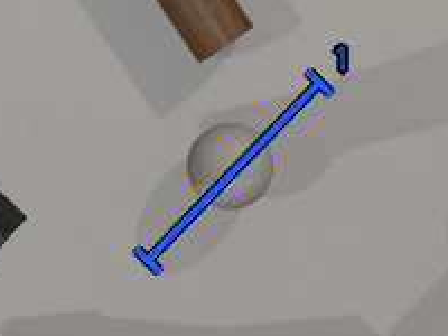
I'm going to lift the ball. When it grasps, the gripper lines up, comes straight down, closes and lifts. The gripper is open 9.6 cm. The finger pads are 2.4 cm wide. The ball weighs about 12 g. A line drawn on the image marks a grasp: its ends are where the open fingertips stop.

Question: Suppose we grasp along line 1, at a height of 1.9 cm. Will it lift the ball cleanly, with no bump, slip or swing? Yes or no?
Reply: Yes
